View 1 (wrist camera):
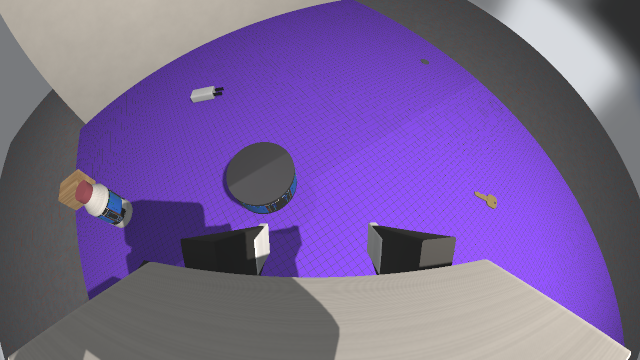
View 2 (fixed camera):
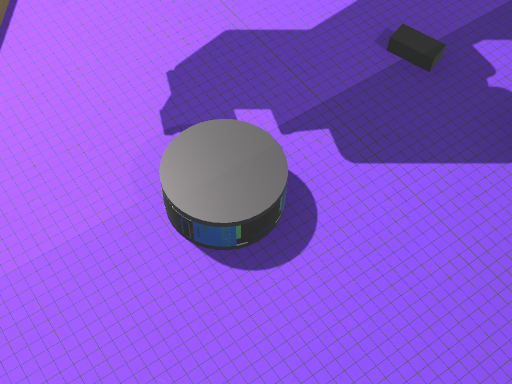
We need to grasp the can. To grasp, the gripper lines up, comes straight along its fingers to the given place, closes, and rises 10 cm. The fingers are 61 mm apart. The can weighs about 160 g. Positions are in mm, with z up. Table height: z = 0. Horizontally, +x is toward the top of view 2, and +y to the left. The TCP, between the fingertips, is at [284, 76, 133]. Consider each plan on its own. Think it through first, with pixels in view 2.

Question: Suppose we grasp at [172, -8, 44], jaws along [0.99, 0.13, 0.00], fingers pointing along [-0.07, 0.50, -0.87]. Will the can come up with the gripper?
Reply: Open fingertips: [236, 142] and [247, 219]
Their height above the table: 44 mm
Way in: clear.
Between the pads: nothing. They close 5 mm short of it.
Answer: No

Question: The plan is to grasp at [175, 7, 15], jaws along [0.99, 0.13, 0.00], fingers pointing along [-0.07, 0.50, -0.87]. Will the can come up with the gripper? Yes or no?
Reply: Open fingertips: [215, 163] and [225, 238]
Their height above the table: 15 mm
Way in: a finger hits the can at [246, 143].
Answer: No
